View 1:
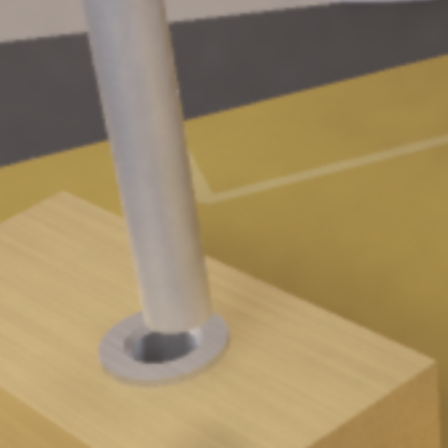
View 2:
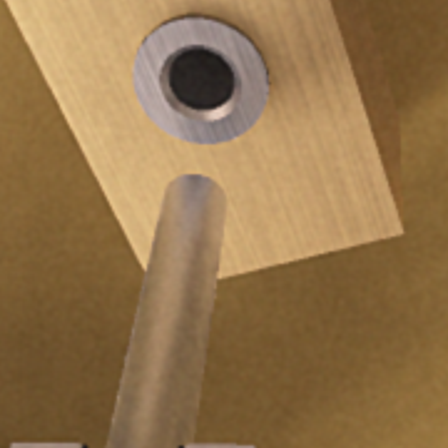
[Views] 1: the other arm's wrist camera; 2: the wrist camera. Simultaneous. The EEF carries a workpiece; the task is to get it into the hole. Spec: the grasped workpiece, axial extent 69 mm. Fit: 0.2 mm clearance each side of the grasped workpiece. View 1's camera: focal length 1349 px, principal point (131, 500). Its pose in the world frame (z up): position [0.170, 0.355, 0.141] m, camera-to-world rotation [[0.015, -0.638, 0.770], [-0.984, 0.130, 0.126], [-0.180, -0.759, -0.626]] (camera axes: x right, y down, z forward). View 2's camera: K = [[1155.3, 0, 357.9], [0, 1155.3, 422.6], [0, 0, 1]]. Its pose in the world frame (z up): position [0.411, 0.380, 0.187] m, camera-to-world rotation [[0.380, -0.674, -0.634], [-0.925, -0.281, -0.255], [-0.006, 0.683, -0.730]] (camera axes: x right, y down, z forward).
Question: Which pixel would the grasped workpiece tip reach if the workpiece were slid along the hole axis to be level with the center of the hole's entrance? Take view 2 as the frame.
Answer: (203, 161)

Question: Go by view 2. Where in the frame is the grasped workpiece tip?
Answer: (195, 202)

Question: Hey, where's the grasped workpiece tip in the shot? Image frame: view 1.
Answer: (178, 314)

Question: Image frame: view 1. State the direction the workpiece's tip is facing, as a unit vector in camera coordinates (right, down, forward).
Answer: [0.17, 0.77, 0.62]

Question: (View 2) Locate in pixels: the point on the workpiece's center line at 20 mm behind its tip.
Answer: (179, 287)

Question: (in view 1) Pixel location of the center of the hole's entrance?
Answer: (162, 340)

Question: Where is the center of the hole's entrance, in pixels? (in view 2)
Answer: (200, 83)

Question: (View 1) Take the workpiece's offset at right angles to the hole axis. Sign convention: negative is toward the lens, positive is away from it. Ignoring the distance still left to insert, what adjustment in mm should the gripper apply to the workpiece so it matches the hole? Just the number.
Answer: 11.9

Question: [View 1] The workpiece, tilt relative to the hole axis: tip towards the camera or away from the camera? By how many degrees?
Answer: 0°

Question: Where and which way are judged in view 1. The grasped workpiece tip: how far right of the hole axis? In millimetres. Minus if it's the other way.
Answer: 2.8

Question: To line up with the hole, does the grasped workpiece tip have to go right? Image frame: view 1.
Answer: no

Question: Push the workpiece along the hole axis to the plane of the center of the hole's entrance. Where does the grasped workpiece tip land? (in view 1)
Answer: (191, 383)

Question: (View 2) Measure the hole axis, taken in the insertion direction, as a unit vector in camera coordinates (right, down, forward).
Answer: [0.01, -0.68, 0.73]

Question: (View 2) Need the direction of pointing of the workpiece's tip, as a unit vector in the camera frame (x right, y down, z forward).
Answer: [0.00, -0.68, 0.73]

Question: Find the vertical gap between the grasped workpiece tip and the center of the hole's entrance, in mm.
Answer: 11.1

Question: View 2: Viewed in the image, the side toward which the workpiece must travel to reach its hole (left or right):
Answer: Left

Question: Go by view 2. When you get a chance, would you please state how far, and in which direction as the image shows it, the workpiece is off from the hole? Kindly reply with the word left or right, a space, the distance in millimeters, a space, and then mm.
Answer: right 2.6 mm
